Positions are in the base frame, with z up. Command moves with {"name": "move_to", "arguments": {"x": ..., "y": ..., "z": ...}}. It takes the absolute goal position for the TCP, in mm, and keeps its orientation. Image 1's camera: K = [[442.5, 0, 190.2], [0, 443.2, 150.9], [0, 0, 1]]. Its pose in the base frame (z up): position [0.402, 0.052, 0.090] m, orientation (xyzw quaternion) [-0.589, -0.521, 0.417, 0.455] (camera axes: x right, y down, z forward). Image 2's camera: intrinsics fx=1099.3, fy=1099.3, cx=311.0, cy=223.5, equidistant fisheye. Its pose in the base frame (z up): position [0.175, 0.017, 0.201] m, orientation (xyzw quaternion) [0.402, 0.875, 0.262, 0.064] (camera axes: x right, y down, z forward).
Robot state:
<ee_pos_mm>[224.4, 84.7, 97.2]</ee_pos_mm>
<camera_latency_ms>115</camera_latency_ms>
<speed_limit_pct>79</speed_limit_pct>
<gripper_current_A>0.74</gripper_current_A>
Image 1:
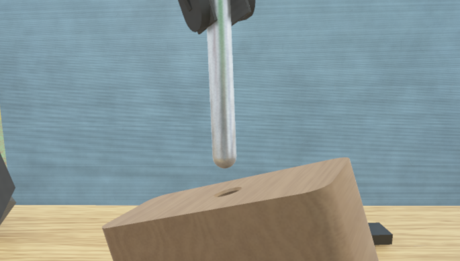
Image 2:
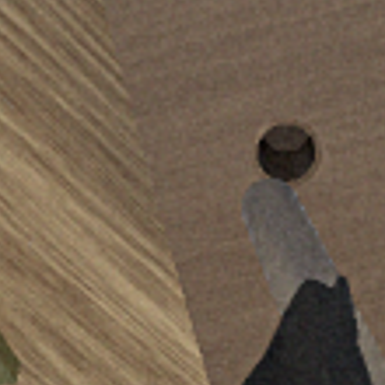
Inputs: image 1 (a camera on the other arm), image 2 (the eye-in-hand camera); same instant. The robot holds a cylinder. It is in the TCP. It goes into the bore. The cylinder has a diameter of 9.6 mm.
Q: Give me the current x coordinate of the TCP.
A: 224.4

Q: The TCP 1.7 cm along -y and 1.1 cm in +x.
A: {"name": "move_to", "arguments": {"x": 235.4, "y": 67.7, "z": 97.2}}
